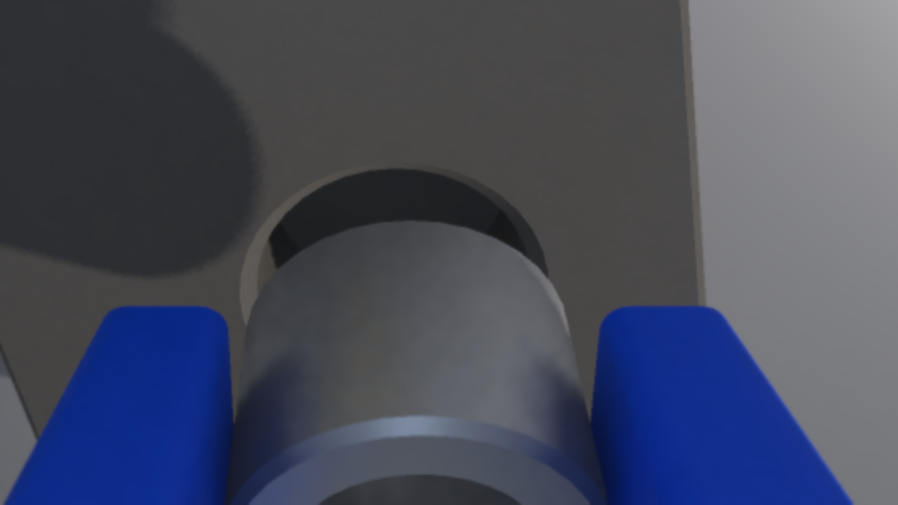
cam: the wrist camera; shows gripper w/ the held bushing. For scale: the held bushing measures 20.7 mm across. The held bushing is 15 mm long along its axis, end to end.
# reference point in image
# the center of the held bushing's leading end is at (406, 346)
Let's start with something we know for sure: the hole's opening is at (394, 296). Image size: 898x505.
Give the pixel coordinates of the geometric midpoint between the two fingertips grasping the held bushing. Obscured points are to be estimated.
(411, 432)
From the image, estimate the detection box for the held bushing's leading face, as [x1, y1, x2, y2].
[246, 221, 567, 454]
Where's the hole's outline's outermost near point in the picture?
(386, 177)
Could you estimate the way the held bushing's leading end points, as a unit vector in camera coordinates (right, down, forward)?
[0.00, -0.52, 0.85]
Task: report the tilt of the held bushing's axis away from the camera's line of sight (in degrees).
46°
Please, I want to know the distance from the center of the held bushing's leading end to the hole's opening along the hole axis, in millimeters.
12.0 mm
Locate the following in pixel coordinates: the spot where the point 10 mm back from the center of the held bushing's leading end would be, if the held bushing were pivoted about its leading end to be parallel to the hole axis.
(415, 463)
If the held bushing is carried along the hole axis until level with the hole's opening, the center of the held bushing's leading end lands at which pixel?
(398, 240)
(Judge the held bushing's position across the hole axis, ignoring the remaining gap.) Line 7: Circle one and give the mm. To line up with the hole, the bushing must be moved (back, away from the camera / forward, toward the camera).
Back, away from the camera, 5.0 mm
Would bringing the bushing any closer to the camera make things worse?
Yes
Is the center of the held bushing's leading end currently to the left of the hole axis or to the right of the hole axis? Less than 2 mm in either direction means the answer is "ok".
ok
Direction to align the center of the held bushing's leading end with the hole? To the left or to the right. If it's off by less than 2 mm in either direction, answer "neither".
neither
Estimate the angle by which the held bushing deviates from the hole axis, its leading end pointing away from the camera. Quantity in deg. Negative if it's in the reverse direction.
-6
